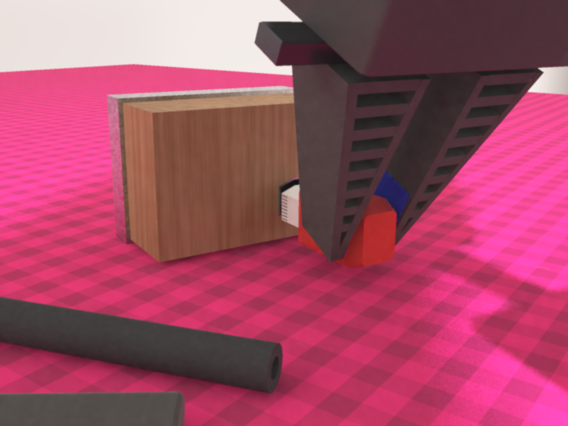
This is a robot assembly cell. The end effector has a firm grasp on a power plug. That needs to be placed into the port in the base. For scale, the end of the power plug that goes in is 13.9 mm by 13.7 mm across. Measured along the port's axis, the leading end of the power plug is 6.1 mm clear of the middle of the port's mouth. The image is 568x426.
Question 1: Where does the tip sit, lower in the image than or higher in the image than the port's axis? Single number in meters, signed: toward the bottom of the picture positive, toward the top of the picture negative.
0.002
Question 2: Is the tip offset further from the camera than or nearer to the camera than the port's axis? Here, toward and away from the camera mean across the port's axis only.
nearer
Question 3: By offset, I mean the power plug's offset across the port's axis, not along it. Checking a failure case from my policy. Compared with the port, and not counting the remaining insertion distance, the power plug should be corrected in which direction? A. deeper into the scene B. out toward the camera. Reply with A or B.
A
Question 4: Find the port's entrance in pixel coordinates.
(296, 198)
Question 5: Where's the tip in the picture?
(297, 203)
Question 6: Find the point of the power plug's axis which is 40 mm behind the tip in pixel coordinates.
(369, 234)
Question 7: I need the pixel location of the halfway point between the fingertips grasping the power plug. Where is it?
(348, 236)
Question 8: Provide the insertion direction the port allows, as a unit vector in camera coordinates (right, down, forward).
[-0.54, -0.25, 0.81]
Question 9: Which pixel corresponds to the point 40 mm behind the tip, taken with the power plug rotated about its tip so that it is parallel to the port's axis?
(369, 234)
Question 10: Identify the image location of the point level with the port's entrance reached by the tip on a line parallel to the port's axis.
(288, 199)
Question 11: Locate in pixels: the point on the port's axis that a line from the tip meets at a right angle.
(306, 202)
